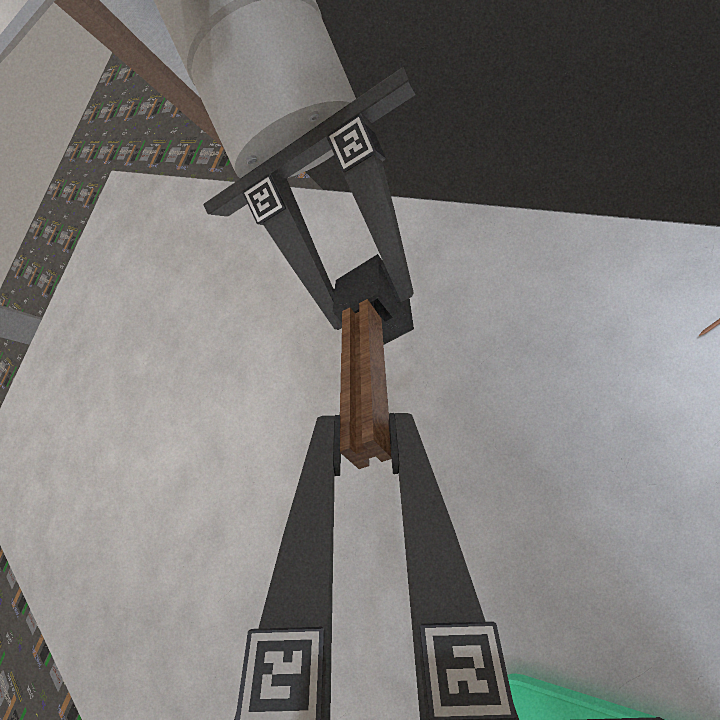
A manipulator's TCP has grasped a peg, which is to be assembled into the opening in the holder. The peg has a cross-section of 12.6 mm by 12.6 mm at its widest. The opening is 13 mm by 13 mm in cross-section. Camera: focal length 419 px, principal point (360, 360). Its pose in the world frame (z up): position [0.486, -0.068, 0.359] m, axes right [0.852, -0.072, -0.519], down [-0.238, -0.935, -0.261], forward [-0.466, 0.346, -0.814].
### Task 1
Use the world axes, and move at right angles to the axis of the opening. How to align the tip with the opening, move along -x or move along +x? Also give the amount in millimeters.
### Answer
+x, 2 mm
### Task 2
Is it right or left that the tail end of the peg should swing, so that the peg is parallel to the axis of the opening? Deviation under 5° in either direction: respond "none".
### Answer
none
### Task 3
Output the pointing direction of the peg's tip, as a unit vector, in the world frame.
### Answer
[-0.17, 0.91, -0.38]
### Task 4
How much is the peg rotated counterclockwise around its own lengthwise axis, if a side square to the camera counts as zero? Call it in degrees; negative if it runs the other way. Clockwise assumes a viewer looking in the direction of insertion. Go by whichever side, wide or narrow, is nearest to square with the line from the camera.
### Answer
29
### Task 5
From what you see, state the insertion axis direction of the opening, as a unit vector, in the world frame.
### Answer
[-0.18, 0.88, -0.43]
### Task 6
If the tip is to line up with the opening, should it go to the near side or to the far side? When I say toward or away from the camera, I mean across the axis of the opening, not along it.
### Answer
Far side
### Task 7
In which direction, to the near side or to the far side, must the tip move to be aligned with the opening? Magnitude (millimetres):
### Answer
Far side, 5 mm
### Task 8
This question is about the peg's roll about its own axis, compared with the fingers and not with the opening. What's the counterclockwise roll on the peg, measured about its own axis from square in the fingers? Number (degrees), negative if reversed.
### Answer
29
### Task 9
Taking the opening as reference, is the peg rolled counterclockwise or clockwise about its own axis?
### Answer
Clockwise
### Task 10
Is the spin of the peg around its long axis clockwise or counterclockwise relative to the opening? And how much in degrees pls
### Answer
Clockwise, 5°
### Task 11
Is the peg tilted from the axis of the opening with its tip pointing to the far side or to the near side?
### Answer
Near side
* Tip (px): (362, 315)
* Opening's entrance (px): (373, 314)
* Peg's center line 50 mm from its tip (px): (364, 403)
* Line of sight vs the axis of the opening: 36°
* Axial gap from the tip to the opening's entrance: 7 mm
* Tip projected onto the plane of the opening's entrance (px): (362, 305)
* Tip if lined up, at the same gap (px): (373, 324)
